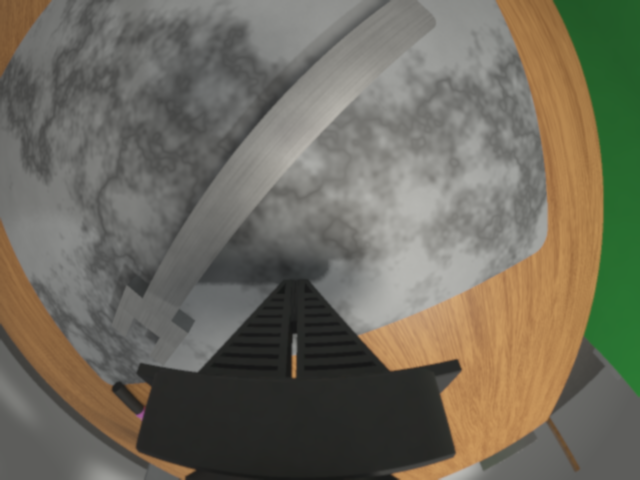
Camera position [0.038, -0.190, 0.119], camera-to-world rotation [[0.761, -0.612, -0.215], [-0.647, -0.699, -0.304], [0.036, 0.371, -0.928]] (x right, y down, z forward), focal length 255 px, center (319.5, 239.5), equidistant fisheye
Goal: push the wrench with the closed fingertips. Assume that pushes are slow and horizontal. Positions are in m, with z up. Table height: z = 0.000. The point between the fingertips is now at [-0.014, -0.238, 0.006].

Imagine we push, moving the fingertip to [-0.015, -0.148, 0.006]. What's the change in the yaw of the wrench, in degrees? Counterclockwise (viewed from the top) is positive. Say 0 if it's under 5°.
17

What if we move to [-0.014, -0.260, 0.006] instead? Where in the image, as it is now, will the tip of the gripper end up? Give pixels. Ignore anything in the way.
[323, 311]

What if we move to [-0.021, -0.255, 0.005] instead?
[307, 312]
